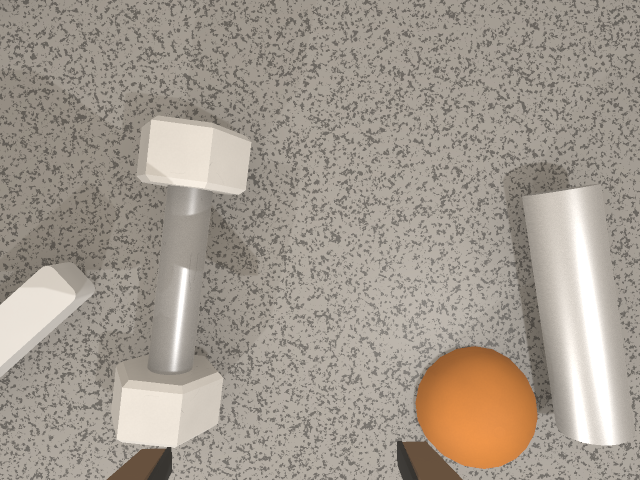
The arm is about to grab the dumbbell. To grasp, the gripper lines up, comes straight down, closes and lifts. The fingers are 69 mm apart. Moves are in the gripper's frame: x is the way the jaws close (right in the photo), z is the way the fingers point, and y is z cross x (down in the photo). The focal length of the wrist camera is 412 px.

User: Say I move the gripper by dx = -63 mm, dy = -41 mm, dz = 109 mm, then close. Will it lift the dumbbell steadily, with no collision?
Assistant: Yes

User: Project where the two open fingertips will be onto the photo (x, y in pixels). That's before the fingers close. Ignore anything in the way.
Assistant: (120, 278) and (244, 276)

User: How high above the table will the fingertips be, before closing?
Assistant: 23 mm
